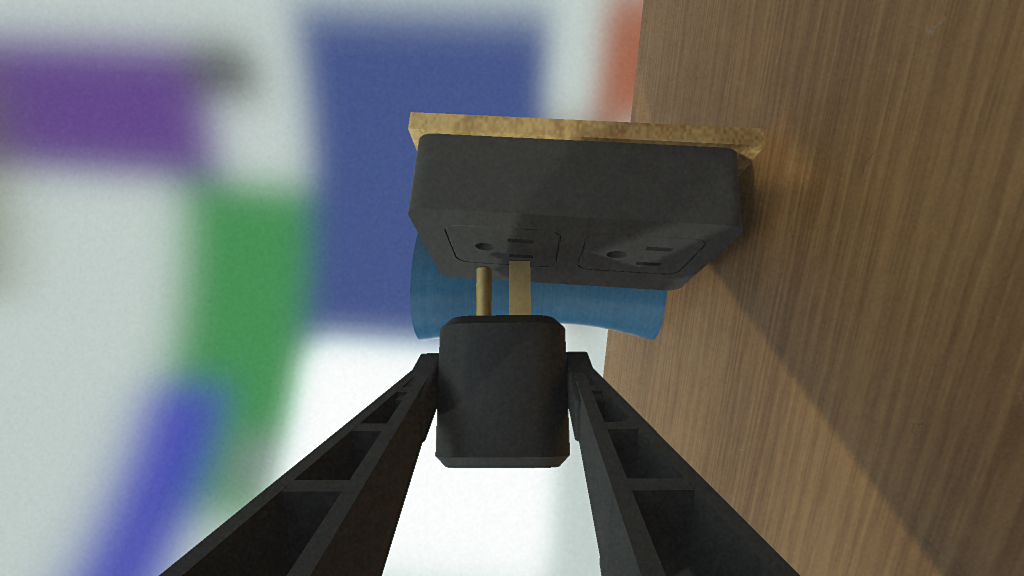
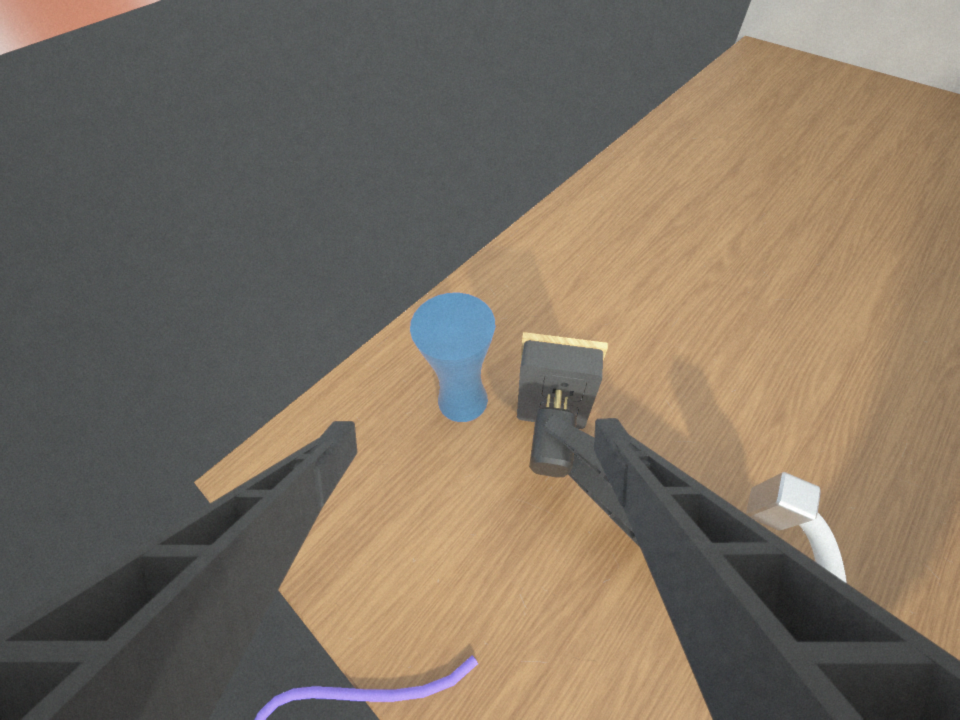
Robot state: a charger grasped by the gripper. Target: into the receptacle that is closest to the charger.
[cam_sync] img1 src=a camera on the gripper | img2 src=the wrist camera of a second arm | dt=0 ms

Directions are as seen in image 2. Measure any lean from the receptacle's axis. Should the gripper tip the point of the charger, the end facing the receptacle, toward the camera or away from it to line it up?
Away from it
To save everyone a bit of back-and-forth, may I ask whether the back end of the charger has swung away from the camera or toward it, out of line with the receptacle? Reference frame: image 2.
Away
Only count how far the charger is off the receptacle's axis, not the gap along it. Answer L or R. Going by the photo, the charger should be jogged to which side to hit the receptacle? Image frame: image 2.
R
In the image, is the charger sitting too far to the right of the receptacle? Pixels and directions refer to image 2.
No
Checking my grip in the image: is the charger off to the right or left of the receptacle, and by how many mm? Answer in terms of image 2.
Left, 4 mm
